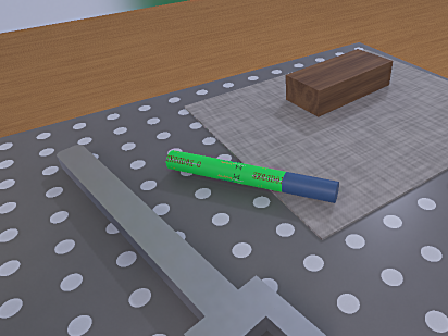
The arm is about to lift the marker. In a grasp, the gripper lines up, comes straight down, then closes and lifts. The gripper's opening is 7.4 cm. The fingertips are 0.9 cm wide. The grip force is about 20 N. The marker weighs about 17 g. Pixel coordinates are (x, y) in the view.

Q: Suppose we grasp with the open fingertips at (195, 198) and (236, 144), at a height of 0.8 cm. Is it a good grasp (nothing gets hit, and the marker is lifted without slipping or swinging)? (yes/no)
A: yes
